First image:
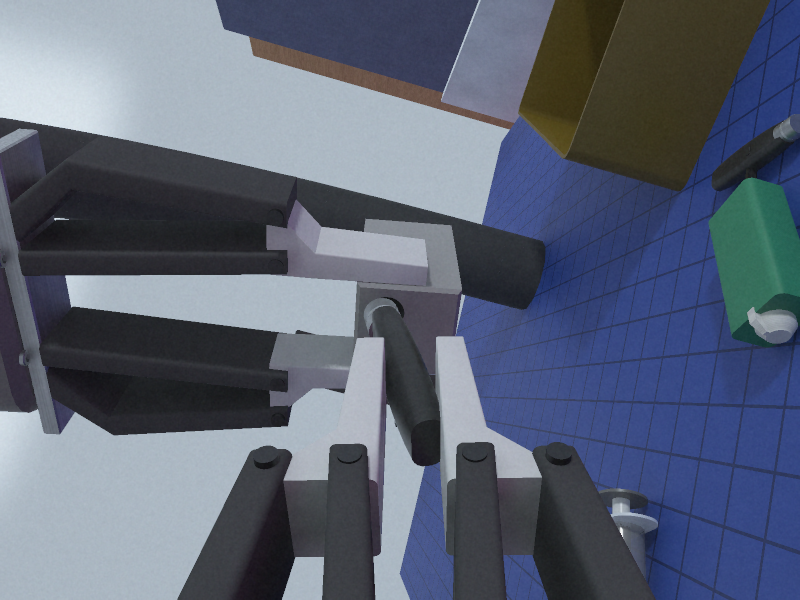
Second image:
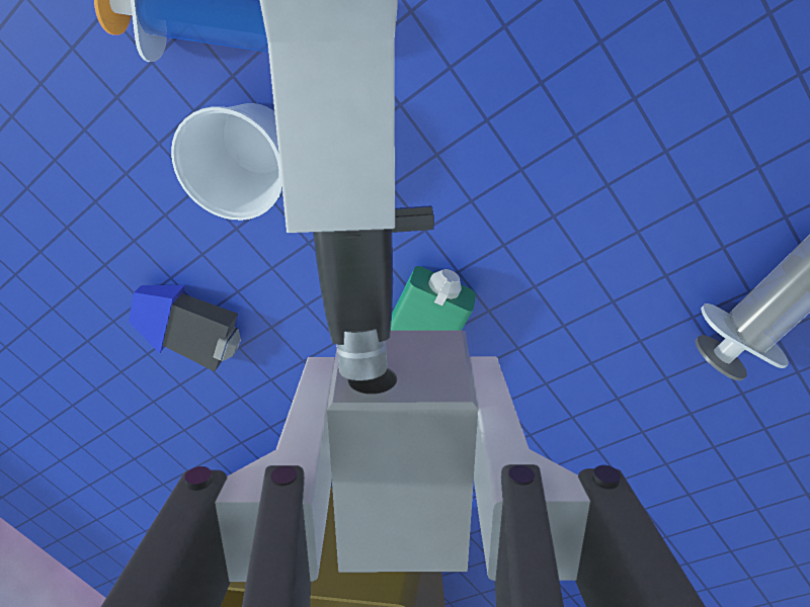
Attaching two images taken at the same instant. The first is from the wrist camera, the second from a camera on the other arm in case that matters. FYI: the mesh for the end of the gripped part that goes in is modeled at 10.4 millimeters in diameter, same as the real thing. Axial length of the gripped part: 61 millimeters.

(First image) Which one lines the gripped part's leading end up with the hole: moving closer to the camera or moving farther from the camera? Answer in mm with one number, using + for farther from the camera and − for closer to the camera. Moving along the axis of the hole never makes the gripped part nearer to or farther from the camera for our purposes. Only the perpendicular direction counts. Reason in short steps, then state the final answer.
The first image: leading end at (380, 313), hole at (386, 312)
The second image: leading end at (363, 370), hole at (372, 379)
Let g be the gap along the axis, d the offset away from the first image's camera, and s the offset to the right in the first image
s ≈ -1.7 mm
In the first image it looks 0.1 mm out along the axis: 0.5 g + 0.86 d + 0.01 s = 0.1
In the second image it looks 1.9 mm out along the axis: 0.81 g - 0.02 d + 0.58 s = 1.9
Solving: g = 3.5 mm, d = -1.9 mm
So: 1.9
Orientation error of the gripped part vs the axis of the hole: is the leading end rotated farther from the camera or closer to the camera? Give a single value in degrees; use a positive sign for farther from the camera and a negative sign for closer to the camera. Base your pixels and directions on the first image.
3
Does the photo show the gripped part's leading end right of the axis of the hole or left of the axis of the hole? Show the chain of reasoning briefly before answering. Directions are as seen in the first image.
Leading end at (380, 313), hole at (386, 312)
Gap along the axis ≈ 3.5 mm
Pushed straight in, it lands at (381, 307)
Its miss has a component of 5.6 px left
Scale that way ≈ 3.31 px/mm
Offset = 5.6 / 3.31 = 1.7 mm
So: left
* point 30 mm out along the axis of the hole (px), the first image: (383, 370)
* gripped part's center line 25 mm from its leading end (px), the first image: (396, 356)
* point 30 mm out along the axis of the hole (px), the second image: (369, 255)
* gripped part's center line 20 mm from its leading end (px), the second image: (356, 281)
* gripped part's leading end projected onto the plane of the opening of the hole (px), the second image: (363, 384)
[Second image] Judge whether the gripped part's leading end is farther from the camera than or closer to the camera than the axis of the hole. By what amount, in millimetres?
1.6 mm closer
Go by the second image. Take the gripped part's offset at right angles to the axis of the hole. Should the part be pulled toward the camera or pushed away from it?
pushed
